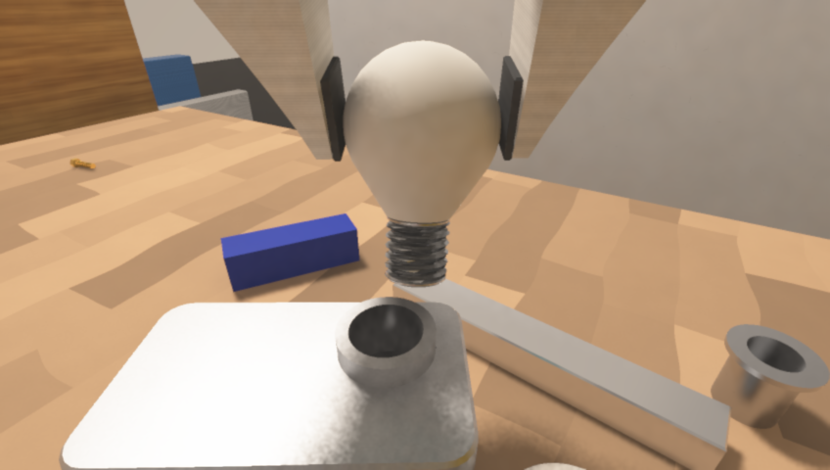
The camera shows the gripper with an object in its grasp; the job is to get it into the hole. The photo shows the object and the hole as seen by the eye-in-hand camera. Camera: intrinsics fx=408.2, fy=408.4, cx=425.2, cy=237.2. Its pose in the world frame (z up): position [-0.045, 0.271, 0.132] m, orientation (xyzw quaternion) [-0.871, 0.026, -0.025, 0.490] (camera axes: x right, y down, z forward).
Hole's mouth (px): (386, 329)
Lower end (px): (415, 276)
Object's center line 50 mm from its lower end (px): (424, 80)
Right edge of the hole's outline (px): (423, 327)
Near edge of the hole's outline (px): (385, 357)
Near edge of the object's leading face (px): (417, 287)
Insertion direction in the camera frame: [-0.02, 0.86, 0.52]
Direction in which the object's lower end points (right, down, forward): [-0.05, 0.96, 0.26]
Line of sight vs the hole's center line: 46°
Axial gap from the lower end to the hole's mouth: 0.3 cm
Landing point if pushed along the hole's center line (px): (415, 286)
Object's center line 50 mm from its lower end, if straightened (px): (416, 82)
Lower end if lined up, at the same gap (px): (385, 318)
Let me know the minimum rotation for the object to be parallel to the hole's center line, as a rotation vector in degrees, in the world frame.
[16, -3, 0]
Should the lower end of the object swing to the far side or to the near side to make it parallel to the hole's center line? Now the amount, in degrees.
Far side, 16°
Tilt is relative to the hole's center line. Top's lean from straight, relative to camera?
16° away from the camera.
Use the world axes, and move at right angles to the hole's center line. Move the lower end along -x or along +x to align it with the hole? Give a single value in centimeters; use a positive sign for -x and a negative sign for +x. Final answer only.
0.8
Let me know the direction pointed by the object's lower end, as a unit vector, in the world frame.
[-0.05, -0.27, -0.96]
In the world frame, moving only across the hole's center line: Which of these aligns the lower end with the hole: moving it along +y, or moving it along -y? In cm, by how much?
-y, 1.6 cm
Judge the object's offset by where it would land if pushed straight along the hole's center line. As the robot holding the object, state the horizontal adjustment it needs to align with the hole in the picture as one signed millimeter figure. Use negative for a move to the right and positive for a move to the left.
+8 mm
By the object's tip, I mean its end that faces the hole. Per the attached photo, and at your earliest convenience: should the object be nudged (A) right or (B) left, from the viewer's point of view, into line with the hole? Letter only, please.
B
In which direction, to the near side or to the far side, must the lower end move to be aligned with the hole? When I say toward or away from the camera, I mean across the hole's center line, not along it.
Near side
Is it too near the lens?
No
